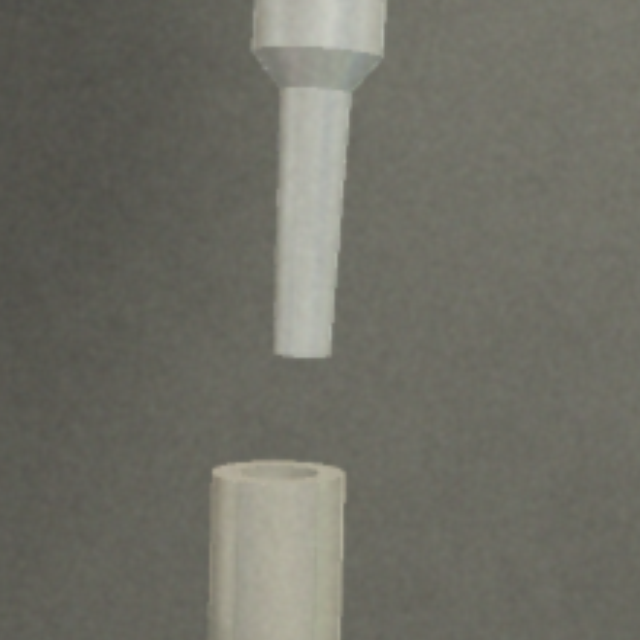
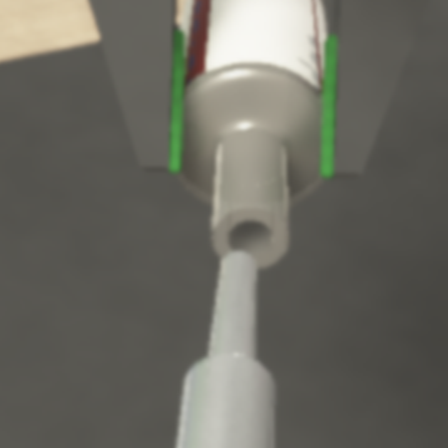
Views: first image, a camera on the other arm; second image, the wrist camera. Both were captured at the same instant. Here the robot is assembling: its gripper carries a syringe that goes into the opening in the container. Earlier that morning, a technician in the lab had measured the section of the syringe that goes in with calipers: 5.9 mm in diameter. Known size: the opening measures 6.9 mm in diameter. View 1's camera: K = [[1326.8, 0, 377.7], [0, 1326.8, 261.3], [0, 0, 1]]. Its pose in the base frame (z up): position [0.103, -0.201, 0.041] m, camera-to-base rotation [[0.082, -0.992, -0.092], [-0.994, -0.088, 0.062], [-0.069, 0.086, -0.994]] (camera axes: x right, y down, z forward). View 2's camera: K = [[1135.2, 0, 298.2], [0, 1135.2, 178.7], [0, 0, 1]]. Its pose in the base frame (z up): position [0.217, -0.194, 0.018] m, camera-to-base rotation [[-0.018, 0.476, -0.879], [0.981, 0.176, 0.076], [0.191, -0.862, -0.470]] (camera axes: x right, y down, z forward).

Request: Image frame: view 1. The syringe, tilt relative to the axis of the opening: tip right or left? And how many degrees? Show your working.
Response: Tip at (301, 354)
20 mm back along its center line: (314, 114)
If it were straight, that would be at (307, 114)
The difference has a component of 6.8 px right
At about 12.03 px/mm, that's 6.8 / 12.03 = 0.6 mm
Its rear end leans asin(0.6 / 20) = 2° that way, so its tip points left
Final answer: Left, 2 deg
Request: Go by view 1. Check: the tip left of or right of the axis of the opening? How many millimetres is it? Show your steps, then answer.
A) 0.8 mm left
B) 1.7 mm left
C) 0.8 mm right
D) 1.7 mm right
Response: Tip at (301, 354), opening at (278, 472)
Gap along the axis ≈ 10.4 mm
Pushed straight in, it lands at (298, 478)
Its miss has a component of 19.8 px right
Scale that way ≈ 11.82 px/mm
Offset = 19.8 / 11.82 = 1.7 mm
Final answer: D
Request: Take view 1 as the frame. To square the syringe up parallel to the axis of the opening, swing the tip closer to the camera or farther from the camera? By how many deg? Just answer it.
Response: Closer, 1 deg
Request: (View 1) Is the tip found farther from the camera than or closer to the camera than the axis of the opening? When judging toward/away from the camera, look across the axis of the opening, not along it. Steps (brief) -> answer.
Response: View 1: tip at (301, 354), opening at (278, 472)
View 2: tip at (238, 265), opening at (250, 239)
Let g be the gap along the axis, d the offset away from view 1's camera, and s the offset to the right in view 1
s ≈ 1.7 mm
In view 1 it looks 9.7 mm out along the axis: 0.99 g + 0.17 d = 9.7
In view 2 it looks 3.7 mm out along the axis: 0.59 g + 0.81 d - 0.02 s = 3.7
Solving: g = 10.3 mm, d = -2.9 mm
Final answer: Closer
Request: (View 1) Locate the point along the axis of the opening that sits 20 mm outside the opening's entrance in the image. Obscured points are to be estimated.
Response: (284, 239)
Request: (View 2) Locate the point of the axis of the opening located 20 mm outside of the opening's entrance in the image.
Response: (249, 327)
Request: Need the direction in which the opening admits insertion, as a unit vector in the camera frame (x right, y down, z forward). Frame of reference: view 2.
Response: [-0.03, -0.55, 0.84]
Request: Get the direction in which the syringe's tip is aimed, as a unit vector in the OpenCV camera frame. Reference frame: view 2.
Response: [0.00, -0.53, 0.85]
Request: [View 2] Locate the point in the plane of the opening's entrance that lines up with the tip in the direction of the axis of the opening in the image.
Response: (239, 221)
